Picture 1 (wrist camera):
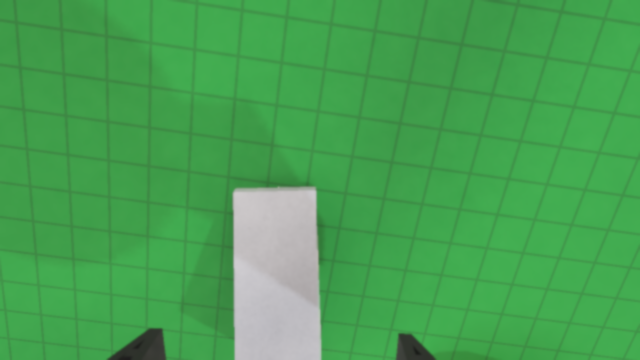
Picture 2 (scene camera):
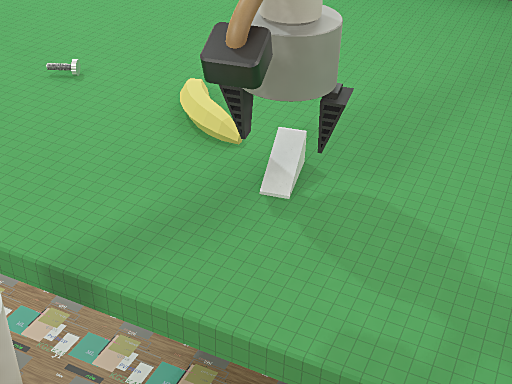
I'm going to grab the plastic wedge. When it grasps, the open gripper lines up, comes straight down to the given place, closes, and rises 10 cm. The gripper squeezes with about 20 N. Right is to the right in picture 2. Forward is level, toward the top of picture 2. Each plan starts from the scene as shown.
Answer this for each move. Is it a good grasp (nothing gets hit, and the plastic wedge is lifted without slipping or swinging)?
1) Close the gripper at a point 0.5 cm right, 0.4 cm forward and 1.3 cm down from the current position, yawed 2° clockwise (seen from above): Yes
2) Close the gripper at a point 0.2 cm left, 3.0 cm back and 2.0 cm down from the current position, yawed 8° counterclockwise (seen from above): No
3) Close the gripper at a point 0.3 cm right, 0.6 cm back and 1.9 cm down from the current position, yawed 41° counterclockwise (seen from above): No
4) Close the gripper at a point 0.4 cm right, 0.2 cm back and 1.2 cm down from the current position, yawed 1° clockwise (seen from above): Yes
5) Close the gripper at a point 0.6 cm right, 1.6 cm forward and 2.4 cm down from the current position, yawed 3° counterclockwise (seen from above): Yes
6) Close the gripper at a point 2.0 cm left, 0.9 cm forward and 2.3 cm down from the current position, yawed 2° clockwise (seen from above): No
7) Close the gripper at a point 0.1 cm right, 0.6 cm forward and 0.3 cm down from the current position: No
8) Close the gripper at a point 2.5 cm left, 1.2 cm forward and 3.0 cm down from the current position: No
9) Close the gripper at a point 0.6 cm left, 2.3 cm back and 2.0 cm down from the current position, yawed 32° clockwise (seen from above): No
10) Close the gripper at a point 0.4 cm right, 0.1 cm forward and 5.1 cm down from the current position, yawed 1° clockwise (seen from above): No
